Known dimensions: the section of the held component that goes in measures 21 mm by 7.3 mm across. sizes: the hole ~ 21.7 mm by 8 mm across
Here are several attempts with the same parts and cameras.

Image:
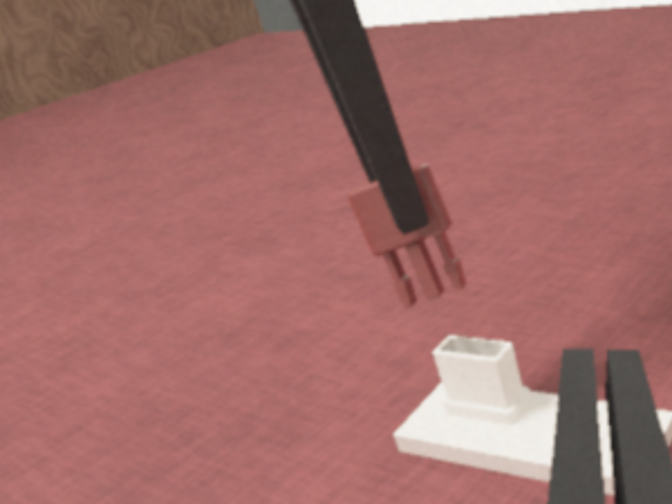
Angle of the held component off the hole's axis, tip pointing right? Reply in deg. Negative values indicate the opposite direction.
+7
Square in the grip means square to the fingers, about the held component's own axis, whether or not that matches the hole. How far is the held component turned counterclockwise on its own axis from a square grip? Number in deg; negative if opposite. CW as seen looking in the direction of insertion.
-25
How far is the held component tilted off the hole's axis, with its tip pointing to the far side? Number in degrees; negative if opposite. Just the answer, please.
-17
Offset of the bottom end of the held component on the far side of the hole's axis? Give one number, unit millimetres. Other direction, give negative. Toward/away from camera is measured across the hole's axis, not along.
+1.7
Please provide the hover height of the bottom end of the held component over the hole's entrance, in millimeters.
19.9

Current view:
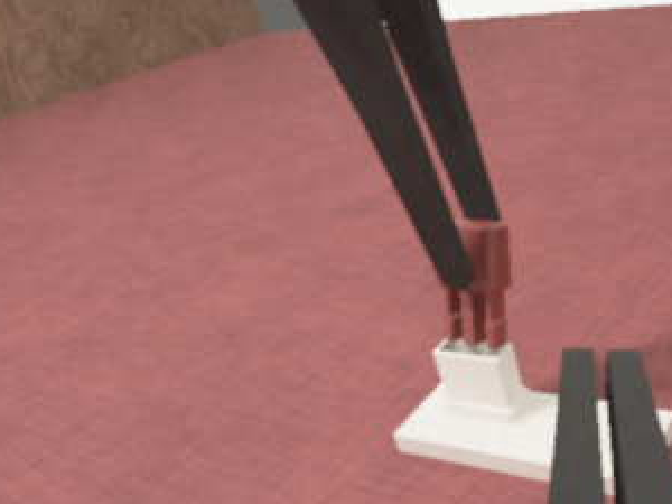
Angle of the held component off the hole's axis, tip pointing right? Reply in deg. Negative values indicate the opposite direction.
-10
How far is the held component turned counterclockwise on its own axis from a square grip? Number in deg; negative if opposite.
-7
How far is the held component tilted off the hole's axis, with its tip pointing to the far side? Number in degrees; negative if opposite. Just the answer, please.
-14
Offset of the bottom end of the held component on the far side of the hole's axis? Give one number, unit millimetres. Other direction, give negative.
-1.6
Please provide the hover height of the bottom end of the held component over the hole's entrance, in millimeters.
2.0

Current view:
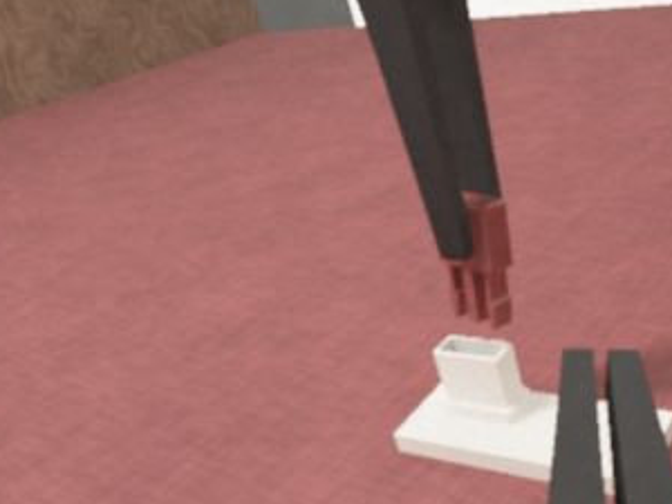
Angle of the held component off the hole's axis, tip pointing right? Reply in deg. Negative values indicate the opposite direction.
-6
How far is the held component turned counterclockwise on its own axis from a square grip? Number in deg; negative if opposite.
-16
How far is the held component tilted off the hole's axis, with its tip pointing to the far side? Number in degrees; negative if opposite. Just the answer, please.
-6
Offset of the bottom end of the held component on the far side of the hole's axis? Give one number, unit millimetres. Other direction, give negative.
-3.9
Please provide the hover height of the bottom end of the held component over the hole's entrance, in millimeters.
11.1

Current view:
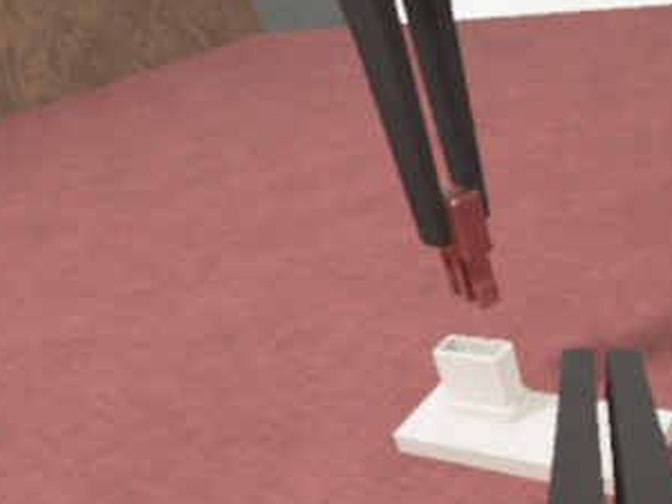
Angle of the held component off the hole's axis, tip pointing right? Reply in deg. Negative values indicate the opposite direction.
+2
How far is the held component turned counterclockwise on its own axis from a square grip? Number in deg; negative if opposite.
-14
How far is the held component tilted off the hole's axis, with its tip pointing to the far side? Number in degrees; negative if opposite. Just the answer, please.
-1
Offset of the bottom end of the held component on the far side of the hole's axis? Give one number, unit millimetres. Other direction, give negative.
+14.5
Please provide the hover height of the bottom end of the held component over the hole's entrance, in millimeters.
9.2

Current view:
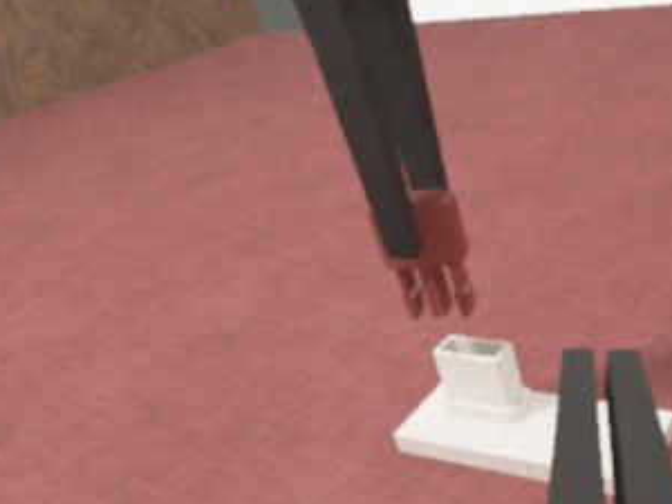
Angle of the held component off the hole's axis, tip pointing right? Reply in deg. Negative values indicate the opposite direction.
+1
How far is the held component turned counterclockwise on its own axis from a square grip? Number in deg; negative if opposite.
+13
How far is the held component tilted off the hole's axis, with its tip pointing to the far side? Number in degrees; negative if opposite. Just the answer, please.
+2
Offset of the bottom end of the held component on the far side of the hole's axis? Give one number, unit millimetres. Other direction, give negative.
-2.8
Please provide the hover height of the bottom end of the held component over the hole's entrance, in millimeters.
16.2

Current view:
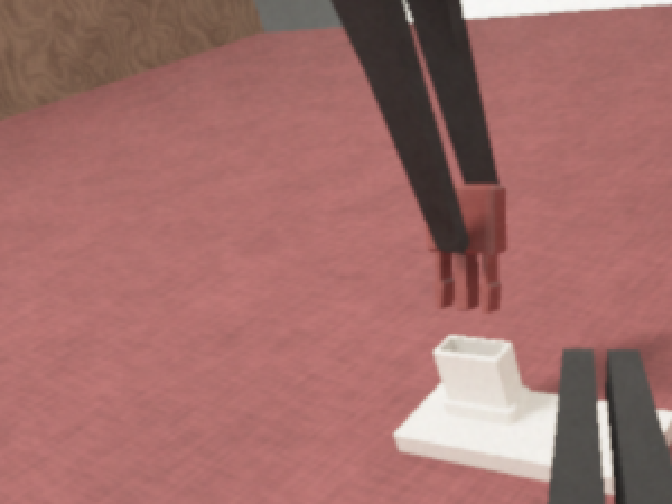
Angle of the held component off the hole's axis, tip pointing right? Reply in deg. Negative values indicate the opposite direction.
-13
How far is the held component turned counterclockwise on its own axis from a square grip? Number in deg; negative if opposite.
+1
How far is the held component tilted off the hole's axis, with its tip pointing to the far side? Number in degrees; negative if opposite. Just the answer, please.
-17
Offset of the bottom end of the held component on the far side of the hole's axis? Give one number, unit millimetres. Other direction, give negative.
+1.5
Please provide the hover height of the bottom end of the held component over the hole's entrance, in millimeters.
12.9

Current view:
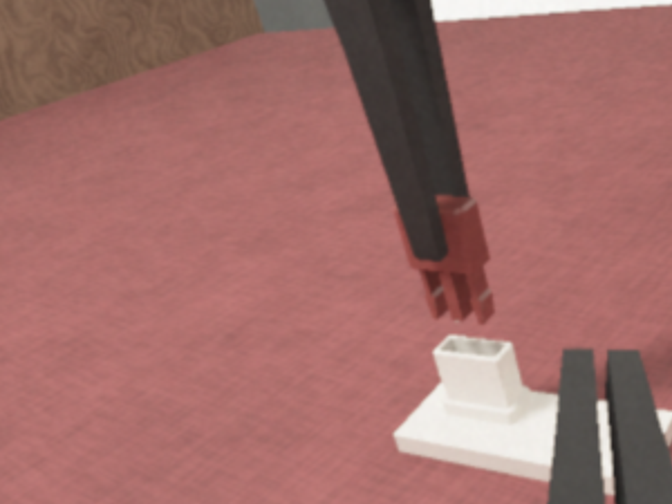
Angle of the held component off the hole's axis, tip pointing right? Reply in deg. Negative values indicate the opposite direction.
0
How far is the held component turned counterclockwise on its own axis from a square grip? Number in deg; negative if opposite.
0
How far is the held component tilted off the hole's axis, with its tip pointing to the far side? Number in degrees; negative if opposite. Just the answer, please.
0
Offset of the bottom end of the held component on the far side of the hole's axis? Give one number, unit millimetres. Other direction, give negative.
0.0
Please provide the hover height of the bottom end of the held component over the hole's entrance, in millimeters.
11.7

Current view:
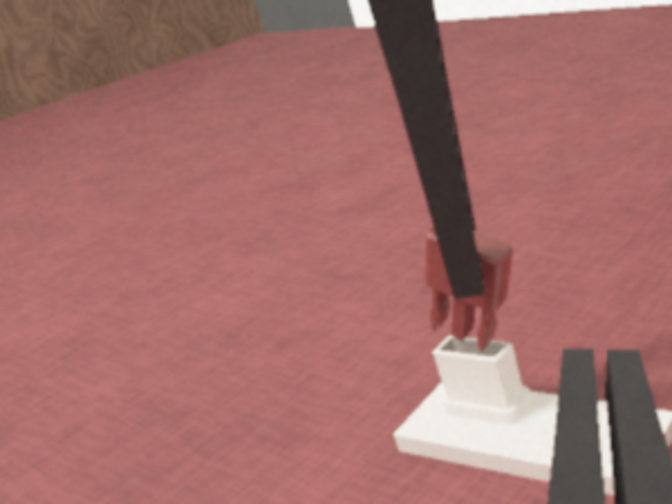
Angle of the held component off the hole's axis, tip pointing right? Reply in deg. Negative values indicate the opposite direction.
-14
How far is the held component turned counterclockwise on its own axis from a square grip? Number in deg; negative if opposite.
-30
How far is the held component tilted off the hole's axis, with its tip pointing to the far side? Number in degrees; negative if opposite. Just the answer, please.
+17
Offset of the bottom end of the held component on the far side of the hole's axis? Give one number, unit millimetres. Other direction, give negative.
+3.5
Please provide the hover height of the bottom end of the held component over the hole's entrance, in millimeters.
3.8
